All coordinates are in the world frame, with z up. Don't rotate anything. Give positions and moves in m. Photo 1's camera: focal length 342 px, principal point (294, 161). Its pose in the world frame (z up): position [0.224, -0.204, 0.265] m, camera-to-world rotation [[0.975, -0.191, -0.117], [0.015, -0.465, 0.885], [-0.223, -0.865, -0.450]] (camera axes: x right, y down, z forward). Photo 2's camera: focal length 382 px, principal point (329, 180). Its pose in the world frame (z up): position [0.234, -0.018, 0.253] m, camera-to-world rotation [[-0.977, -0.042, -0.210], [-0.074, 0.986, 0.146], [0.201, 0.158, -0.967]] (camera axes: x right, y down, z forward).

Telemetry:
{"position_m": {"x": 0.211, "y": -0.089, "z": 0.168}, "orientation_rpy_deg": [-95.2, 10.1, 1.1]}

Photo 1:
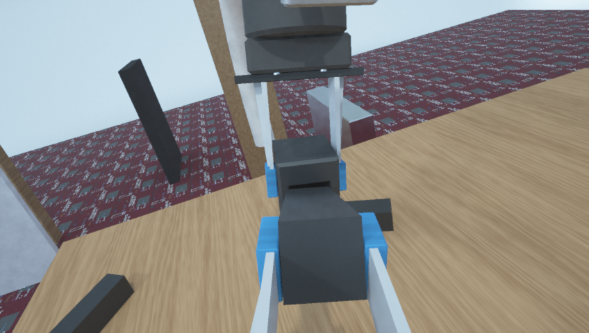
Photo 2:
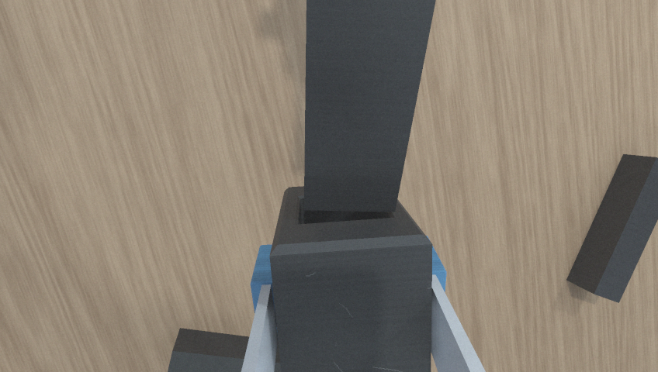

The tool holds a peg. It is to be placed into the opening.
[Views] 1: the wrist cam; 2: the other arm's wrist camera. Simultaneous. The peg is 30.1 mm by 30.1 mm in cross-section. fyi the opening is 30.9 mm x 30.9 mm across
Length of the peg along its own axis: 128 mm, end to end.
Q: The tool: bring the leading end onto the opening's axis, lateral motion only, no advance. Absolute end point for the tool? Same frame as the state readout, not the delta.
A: {"x": 0.214, "y": -0.089, "z": 0.168}
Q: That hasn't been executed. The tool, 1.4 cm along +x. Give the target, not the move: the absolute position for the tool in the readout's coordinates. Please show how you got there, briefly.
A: Now at {"x": 0.211, "y": -0.089, "z": 0.168}
Move by {"x": 0.014, "y": 0.000, "z": 0.000}
x: 0.211 + 0.014 = 0.225
y: -0.089 + 0.000 = -0.089
z: 0.168 + 0.000 = 0.168
Final answer: {"x": 0.225, "y": -0.089, "z": 0.168}
